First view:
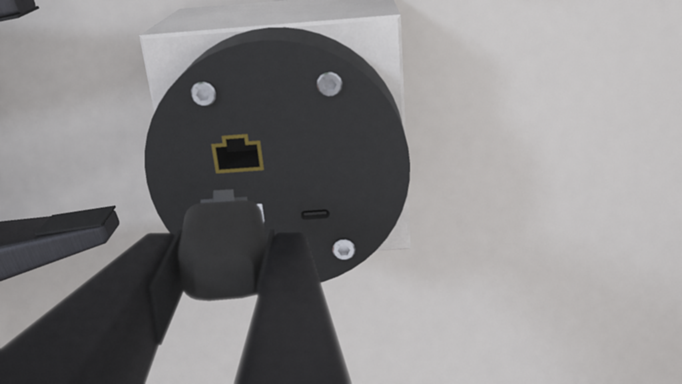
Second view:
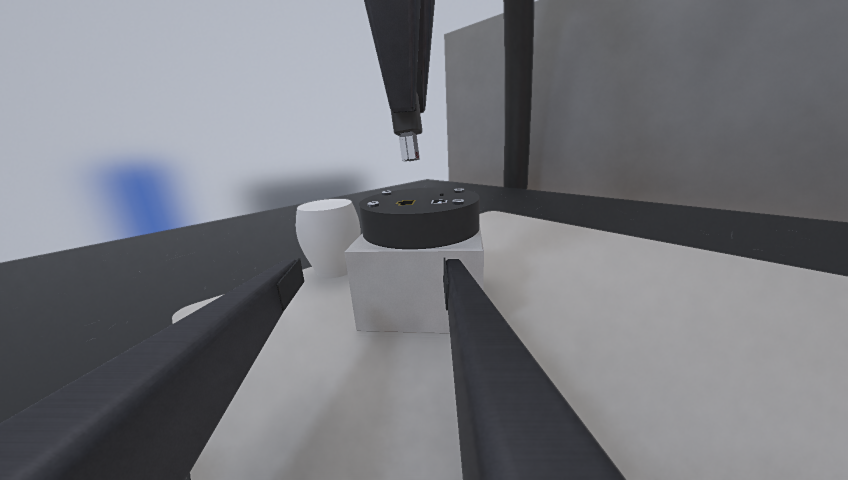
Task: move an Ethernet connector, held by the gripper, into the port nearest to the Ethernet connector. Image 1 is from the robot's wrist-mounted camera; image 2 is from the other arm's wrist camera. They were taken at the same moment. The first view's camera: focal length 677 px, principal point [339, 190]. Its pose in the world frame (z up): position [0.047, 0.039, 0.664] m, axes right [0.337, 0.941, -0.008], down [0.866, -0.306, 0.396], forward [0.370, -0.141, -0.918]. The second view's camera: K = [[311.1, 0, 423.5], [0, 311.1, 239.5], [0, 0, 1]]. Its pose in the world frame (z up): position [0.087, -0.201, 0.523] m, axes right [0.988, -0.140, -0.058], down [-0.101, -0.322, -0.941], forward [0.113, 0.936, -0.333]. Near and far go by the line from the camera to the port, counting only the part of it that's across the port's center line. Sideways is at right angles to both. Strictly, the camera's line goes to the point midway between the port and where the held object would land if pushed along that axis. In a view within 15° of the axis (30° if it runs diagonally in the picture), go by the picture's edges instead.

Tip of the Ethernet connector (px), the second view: [412, 160]
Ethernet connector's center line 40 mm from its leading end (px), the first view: [224, 273]
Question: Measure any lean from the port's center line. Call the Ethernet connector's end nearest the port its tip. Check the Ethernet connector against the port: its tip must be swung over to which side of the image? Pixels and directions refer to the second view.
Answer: Left
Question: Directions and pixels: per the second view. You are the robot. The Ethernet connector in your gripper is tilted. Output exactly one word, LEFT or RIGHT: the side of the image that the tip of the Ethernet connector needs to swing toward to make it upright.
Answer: LEFT
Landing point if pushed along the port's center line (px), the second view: [415, 202]
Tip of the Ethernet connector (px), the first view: [224, 210]
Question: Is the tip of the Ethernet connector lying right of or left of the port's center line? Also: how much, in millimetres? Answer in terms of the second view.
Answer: Right, 5 mm
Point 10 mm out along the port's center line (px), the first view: [232, 169]
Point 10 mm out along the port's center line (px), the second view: [405, 186]
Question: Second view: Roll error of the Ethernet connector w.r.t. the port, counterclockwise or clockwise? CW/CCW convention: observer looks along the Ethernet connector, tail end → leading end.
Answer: Clockwise
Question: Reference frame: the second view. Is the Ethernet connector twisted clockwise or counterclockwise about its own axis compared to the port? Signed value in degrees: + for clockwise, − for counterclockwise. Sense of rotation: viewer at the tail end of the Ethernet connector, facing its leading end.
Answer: 4.1
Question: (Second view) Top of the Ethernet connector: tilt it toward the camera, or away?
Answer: Toward
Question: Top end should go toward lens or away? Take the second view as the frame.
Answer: toward
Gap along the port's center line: 25 mm
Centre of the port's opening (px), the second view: [407, 202]
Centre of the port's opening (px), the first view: [237, 157]
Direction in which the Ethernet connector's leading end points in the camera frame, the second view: [0.13, 0.98, 0.15]
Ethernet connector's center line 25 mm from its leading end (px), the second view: [406, 115]
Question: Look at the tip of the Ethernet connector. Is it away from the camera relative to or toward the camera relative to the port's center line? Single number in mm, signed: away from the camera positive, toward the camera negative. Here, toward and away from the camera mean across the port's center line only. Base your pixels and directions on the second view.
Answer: -1
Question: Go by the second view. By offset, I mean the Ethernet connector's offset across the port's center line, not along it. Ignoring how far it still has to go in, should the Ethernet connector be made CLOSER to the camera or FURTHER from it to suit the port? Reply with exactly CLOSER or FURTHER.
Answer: FURTHER
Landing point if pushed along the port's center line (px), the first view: [239, 173]
